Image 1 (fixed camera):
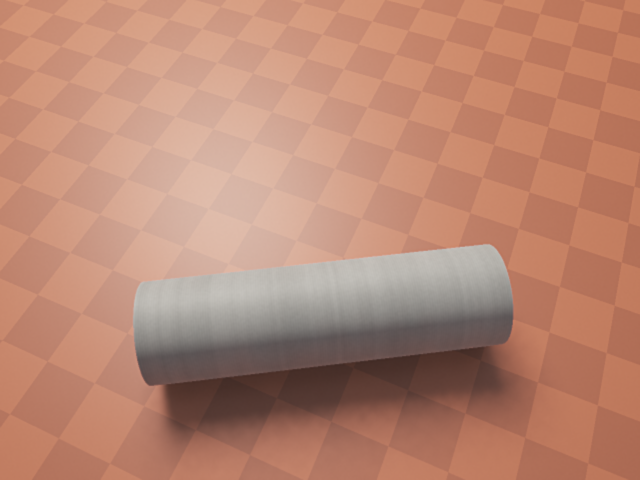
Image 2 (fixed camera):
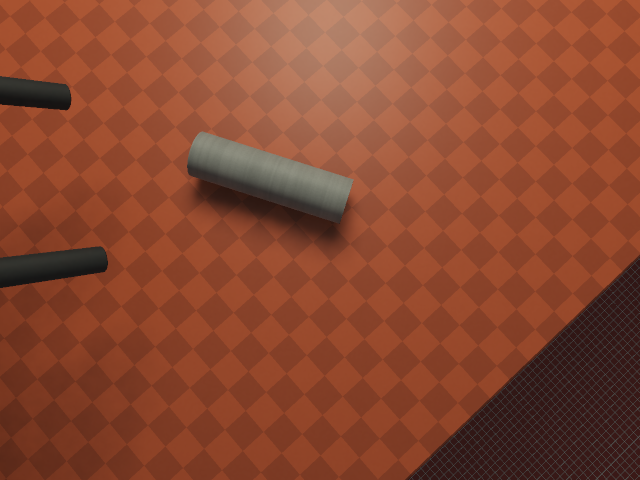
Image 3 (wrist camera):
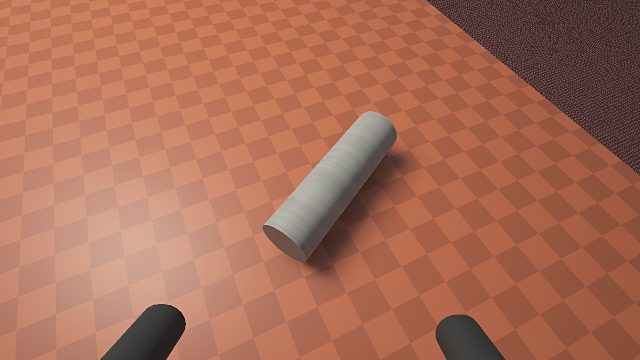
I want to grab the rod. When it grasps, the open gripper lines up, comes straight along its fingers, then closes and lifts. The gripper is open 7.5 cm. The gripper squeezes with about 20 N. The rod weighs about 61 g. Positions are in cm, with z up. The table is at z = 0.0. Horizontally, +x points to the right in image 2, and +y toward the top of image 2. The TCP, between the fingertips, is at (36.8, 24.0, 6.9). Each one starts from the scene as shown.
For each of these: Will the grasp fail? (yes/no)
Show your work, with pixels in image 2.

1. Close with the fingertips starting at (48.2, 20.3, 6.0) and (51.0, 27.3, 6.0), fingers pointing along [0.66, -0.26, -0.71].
Open fingertips: (306, 248) and (357, 121)
Their height above the table: 6.0 cm
Way in: clear.
Between the pads: nothing. They close 3.7 cm to the side of it.
Answer: yes

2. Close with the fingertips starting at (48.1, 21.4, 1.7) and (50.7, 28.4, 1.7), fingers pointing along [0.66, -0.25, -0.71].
Open fingertips: (306, 238) and (348, 128)
Their height above the table: 1.7 cm
Way in: clear.
The fingers overlap it by 2.3 cm from their tips.
Width at the pads: 2.8 cm
Once gripped, the pads press on it about 10° from head-on.
Weight: about 61 g
Center of mass: (271, 177)
The pads can hold that.
Answer: no
